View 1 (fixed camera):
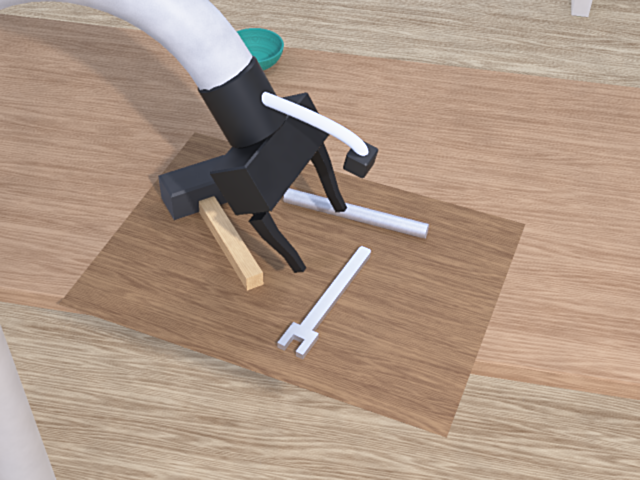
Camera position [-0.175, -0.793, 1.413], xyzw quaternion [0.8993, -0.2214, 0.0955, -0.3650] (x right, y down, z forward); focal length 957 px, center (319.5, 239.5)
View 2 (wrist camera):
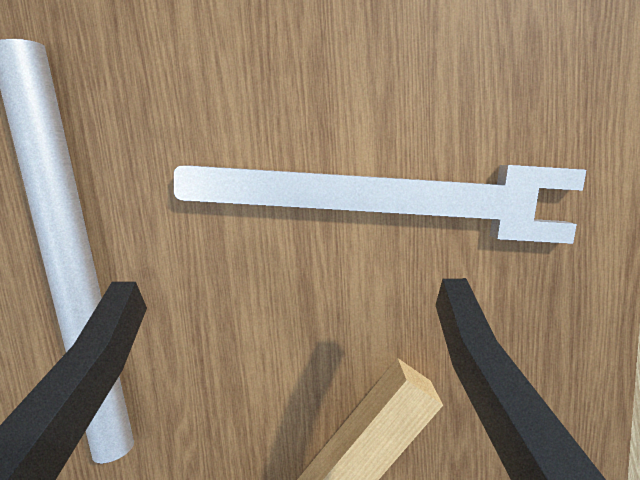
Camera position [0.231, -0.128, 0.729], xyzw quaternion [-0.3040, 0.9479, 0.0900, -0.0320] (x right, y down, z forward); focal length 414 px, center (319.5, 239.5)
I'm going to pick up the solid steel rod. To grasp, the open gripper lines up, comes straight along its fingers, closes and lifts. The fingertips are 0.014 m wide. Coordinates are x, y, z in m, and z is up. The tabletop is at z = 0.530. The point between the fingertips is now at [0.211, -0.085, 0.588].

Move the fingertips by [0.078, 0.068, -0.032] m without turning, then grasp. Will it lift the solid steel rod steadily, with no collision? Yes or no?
No
